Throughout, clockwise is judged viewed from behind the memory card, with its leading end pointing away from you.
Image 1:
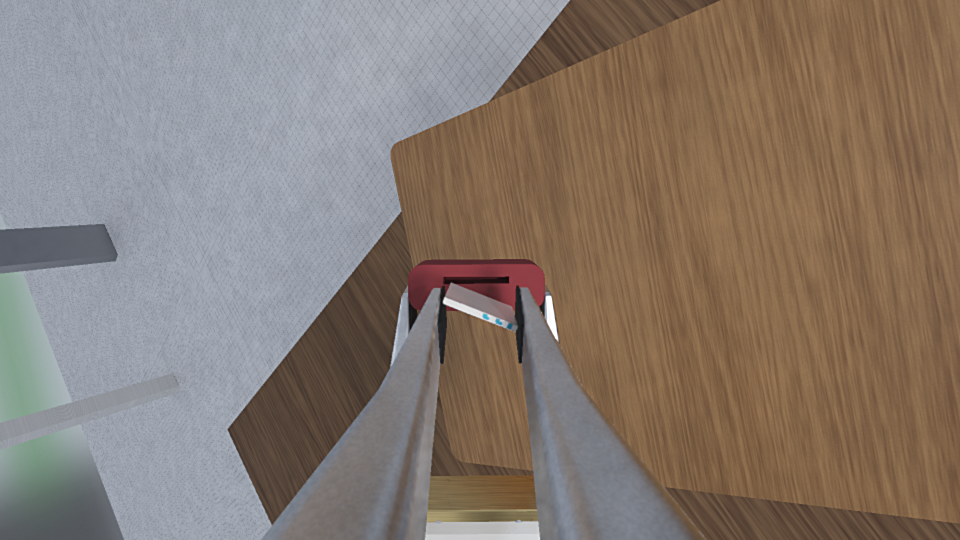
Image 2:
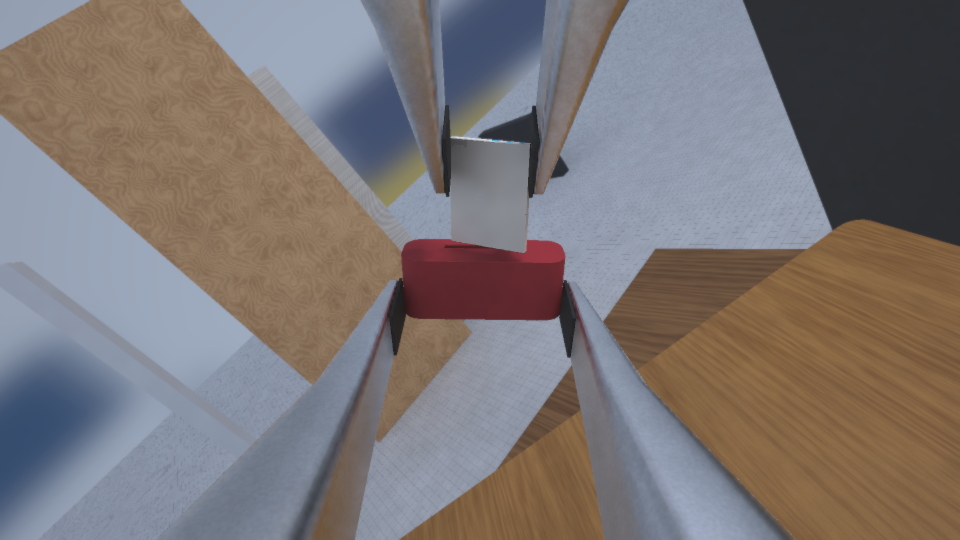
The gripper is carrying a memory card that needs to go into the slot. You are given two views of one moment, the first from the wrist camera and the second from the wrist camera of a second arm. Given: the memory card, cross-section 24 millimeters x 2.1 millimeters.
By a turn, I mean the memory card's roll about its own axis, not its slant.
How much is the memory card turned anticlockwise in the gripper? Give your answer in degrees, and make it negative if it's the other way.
-22
